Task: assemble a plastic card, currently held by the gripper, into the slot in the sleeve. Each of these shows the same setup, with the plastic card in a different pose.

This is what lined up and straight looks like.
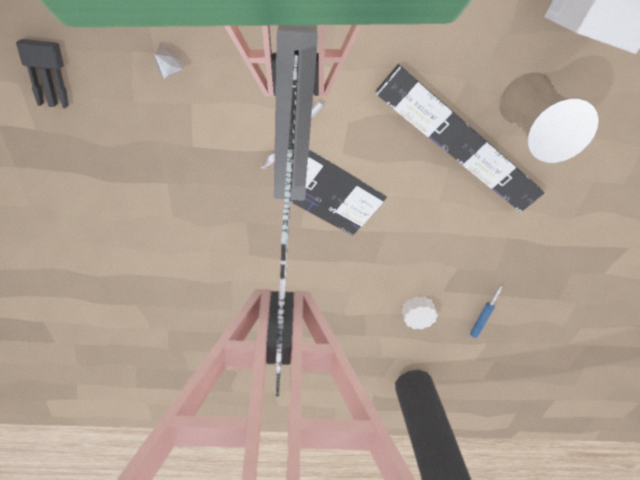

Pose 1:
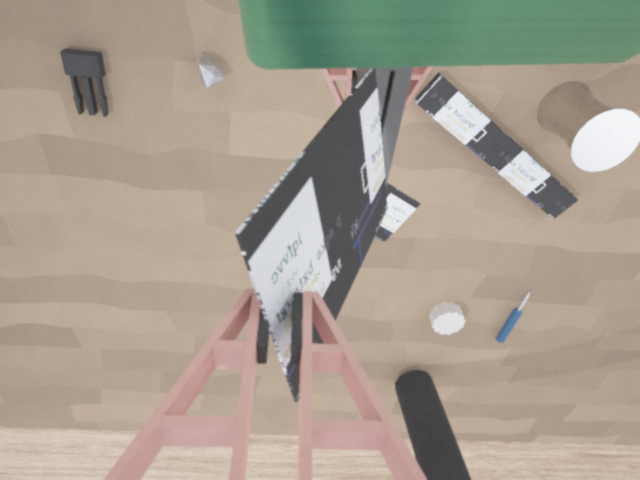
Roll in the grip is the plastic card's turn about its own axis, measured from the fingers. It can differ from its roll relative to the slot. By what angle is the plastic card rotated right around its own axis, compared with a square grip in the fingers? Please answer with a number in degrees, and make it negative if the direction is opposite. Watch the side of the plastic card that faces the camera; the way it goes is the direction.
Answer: -15
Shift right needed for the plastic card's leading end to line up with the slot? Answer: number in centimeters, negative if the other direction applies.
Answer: -0.1
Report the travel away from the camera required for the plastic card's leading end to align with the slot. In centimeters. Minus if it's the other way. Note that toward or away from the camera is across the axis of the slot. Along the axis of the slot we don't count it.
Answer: 0.3
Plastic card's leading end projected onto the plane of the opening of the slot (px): (379, 136)
